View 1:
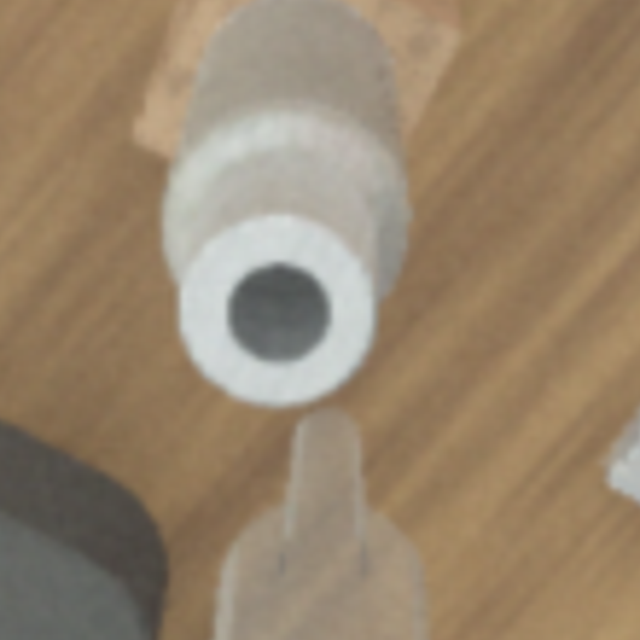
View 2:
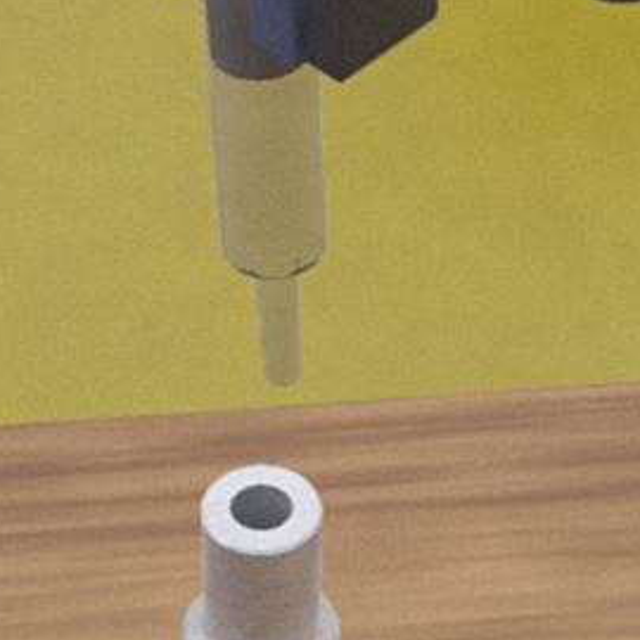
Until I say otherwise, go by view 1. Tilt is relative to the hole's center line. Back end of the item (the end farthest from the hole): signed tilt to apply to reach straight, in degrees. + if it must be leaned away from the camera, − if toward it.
-4.0°
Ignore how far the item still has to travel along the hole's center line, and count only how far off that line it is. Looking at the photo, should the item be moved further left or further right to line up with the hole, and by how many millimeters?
Further left, 3.5 mm
